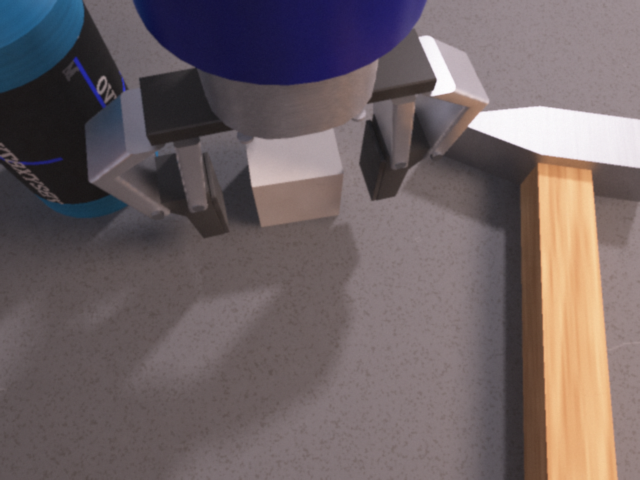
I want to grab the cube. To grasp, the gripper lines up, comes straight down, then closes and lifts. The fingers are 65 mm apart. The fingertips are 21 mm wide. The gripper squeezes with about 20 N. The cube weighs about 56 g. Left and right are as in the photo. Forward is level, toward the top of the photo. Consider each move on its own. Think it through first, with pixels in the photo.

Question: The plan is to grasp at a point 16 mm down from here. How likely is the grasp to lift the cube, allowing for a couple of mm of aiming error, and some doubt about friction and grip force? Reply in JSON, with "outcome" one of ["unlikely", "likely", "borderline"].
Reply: Open fingertips: (231, 227) and (361, 199)
Their height above the table: 8 mm
Way in: clear.
The fingers overlap it by 32 mm from their tips.
Width at the pads: 39 mm
Once gripped, the pads press on it head-on.
Weight: about 56 g
Center of mass: (292, 166), 17 mm horizontally from the middle of where it's gripped
The pads can hold that.
Answer: {"outcome": "likely"}

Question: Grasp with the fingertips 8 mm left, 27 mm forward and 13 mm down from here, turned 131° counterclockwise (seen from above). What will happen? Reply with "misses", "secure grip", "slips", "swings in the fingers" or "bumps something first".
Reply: Open fingertips: (231, 132) and (335, 195)
Their height above the table: 11 mm
Way in: a finger hits the cube at (341, 165).
Answer: bumps something first
